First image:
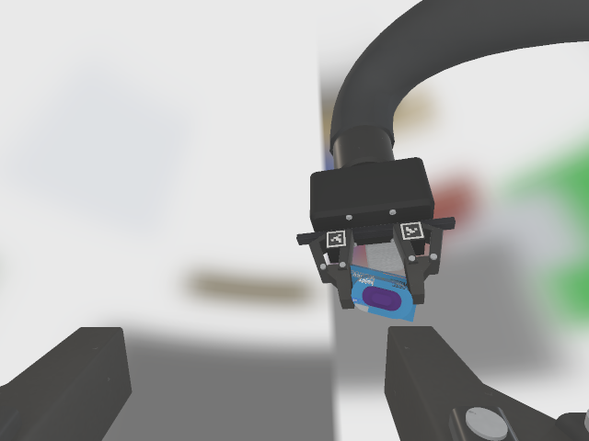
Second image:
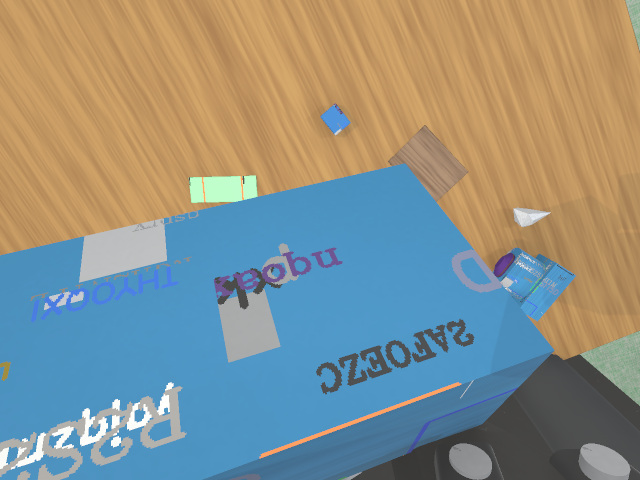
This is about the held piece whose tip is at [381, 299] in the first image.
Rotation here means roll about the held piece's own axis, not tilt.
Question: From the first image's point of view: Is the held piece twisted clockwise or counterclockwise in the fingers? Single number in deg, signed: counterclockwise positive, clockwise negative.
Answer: -19
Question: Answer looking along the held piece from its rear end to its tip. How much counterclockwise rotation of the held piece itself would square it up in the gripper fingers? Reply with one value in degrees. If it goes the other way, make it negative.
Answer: -19
